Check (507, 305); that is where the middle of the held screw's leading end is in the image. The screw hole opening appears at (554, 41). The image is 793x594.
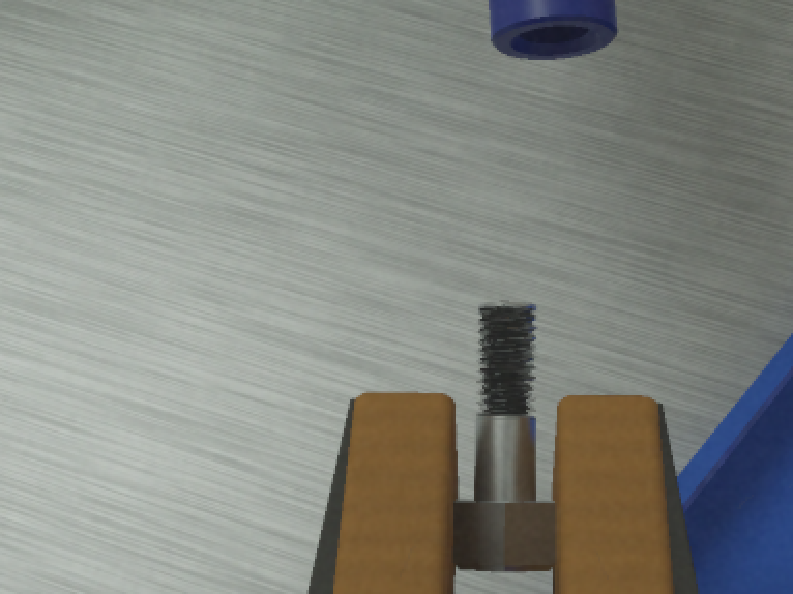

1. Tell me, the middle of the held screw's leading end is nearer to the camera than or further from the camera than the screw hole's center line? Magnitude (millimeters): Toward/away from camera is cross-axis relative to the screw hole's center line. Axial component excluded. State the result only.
6.3 mm further
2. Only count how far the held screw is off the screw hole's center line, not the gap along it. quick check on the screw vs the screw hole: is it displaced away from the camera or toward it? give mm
away from the camera, 6.3 mm
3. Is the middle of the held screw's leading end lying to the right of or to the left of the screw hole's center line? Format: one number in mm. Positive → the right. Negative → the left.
-6.4
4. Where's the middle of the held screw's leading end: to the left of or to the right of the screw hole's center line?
Left
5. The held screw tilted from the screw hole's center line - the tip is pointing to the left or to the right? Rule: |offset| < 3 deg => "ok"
Right
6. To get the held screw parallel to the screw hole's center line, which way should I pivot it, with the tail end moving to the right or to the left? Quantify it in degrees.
4 deg right
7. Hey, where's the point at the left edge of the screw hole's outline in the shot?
(519, 43)
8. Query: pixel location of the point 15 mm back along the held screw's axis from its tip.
(505, 464)
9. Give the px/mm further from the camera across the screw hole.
3.3
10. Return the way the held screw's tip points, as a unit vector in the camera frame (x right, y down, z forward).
[0.01, -0.97, 0.25]
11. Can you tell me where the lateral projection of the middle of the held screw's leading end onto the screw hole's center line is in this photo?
(574, 292)
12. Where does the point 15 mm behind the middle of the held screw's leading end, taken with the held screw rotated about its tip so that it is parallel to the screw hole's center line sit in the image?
(517, 463)
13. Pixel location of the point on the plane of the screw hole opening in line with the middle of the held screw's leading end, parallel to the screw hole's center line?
(492, 65)
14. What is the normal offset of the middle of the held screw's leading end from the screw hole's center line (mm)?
9.0
